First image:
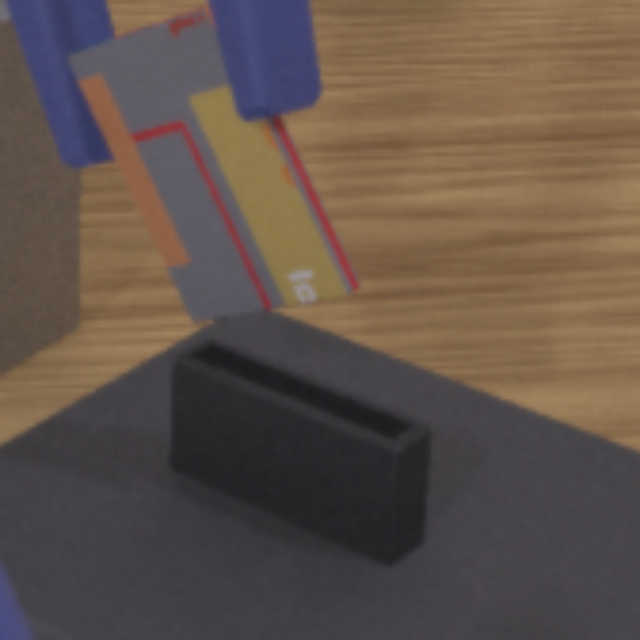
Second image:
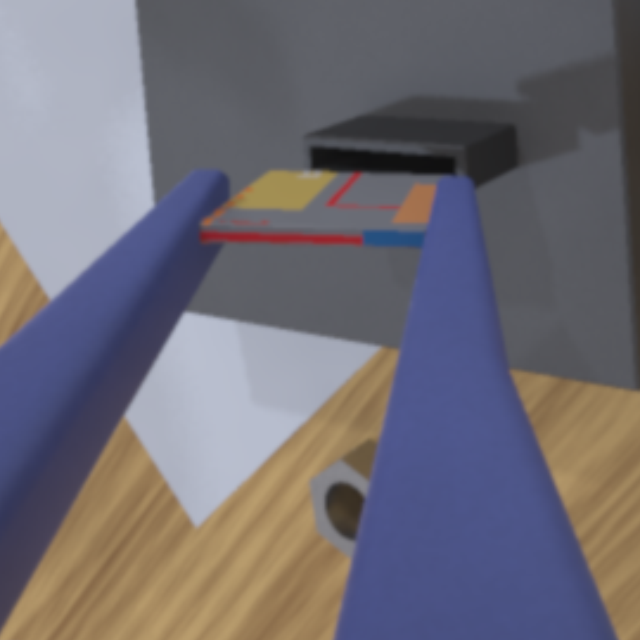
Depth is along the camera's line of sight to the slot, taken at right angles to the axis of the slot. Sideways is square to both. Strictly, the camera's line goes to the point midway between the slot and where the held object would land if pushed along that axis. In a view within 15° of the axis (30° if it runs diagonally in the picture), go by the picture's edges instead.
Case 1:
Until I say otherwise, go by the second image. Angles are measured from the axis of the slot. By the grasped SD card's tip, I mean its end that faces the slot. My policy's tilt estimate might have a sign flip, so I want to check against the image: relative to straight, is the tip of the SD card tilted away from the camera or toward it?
The tip is tilted away from the camera.
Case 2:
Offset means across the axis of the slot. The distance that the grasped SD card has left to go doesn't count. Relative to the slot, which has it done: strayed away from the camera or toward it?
toward
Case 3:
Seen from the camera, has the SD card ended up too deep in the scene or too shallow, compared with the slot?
Too shallow
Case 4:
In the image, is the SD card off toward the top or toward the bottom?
Bottom
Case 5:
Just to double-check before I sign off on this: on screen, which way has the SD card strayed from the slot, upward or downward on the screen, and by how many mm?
Downward, 1.1 mm
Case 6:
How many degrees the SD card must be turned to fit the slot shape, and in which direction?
4.2° counterclockwise
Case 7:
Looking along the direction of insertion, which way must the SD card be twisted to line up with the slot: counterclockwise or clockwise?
counterclockwise
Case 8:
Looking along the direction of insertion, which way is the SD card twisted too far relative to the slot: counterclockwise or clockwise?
clockwise
